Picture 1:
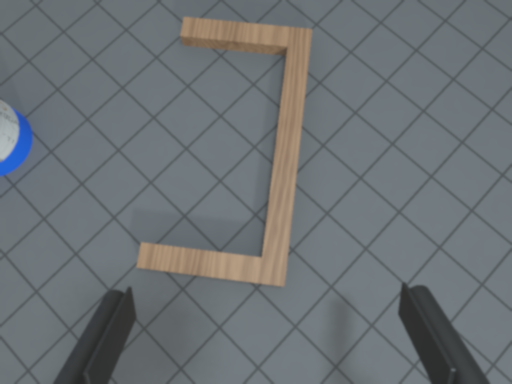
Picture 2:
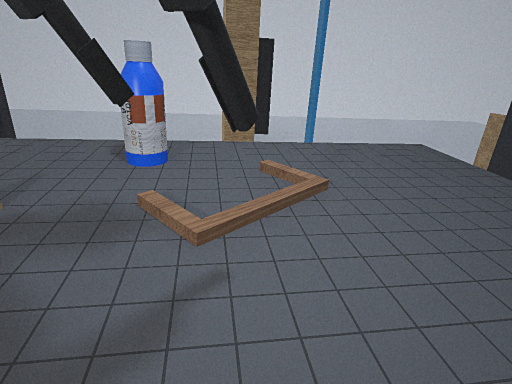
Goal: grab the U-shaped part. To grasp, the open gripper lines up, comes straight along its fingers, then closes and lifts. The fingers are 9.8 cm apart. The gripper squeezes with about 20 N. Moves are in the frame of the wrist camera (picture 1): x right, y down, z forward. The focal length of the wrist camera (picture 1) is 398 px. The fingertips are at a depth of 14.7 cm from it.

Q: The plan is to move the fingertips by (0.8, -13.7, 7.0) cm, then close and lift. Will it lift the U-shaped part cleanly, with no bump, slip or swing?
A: No

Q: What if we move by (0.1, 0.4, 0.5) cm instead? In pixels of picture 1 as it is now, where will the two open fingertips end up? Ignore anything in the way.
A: (140, 310) and (397, 306)

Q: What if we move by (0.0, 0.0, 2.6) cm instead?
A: (152, 285) and (377, 282)

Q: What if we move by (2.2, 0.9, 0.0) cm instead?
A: (194, 327) and (459, 323)
